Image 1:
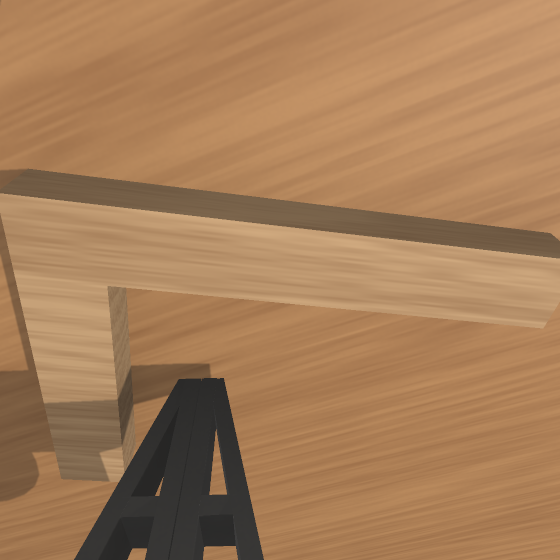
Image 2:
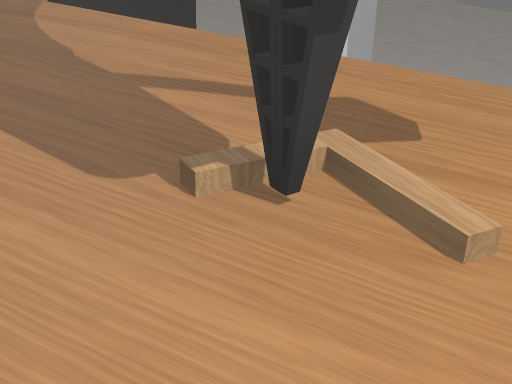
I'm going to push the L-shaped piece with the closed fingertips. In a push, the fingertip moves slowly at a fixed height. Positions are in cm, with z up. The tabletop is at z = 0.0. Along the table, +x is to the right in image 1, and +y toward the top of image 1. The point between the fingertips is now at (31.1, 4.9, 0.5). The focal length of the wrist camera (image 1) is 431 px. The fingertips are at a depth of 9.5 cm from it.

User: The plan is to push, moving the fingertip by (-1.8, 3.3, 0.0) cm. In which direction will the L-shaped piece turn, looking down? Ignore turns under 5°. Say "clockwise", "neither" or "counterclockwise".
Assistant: clockwise
